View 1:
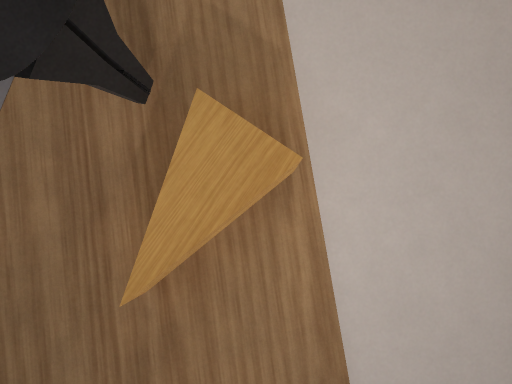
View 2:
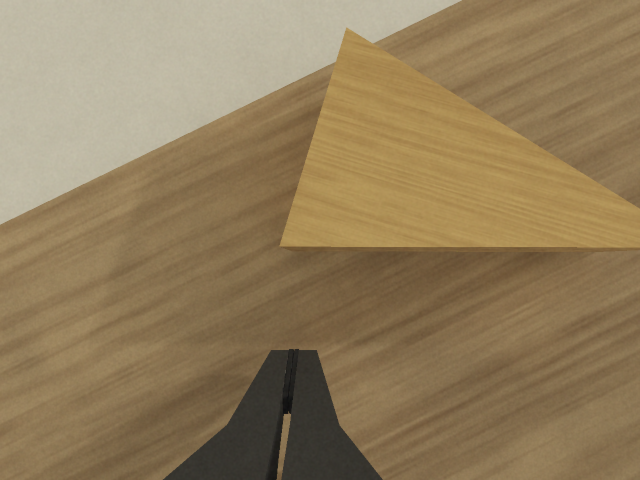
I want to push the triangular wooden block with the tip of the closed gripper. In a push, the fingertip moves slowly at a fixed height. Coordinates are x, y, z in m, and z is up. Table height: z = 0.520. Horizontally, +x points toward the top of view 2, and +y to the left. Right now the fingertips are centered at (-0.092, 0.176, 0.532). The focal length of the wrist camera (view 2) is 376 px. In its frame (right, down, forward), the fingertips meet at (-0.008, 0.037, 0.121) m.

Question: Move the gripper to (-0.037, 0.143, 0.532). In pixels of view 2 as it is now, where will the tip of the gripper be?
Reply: (393, 185)

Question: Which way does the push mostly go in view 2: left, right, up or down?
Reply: up

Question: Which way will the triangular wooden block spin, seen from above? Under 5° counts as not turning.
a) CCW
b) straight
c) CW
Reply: c
